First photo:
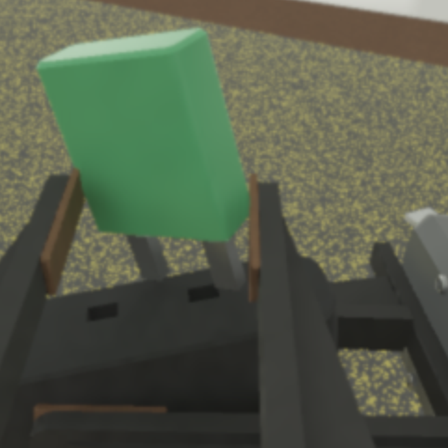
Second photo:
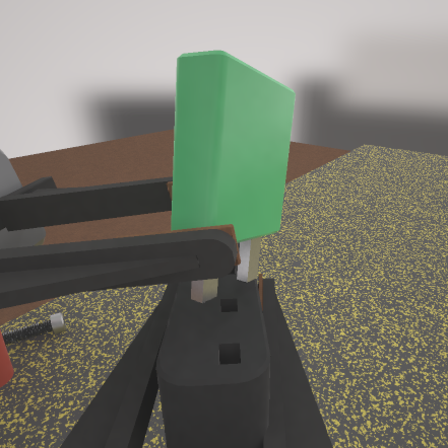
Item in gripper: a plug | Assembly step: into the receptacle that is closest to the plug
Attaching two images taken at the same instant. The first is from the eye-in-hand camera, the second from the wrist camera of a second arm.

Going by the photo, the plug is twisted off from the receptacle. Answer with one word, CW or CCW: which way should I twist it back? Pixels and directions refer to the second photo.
CCW

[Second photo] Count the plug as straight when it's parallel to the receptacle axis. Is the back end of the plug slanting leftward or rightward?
It slants rightward.

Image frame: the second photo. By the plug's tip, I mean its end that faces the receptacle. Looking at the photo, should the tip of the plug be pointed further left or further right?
It should be pointed further right.

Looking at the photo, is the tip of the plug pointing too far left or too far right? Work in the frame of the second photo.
It's pointing too far left.

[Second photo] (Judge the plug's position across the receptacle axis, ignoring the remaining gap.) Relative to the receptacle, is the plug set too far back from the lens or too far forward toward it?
Too far back from the lens, 13 mm.

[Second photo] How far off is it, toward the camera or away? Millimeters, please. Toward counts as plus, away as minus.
-13 mm

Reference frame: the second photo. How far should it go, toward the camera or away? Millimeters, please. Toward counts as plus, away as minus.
+13 mm

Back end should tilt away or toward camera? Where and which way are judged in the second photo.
toward

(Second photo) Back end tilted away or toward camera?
away

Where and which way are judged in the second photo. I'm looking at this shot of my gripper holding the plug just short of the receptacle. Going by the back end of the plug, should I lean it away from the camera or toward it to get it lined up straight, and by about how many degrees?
Toward the camera, 7°

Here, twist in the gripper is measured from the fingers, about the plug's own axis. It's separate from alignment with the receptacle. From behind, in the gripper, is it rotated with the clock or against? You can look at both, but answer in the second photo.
with

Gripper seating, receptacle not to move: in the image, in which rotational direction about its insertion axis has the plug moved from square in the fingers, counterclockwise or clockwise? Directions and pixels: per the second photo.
Clockwise
